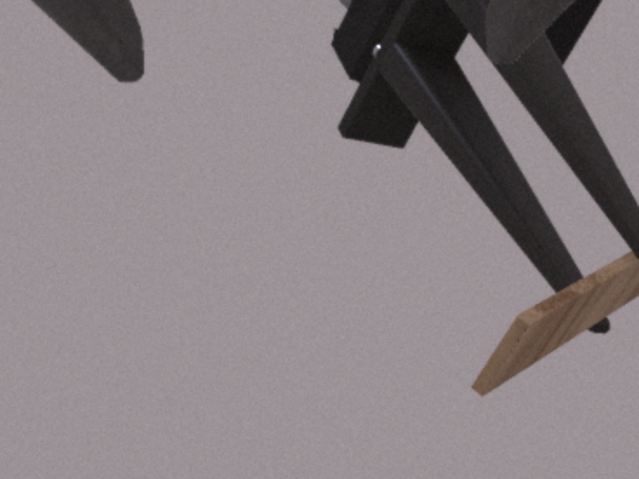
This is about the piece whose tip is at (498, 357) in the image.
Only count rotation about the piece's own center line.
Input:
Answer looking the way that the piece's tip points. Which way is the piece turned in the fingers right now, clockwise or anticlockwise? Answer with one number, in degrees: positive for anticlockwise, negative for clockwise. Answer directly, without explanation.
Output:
-2

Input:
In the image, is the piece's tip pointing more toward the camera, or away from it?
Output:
Toward

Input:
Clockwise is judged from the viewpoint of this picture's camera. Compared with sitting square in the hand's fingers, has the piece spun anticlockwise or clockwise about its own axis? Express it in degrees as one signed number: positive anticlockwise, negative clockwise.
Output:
2
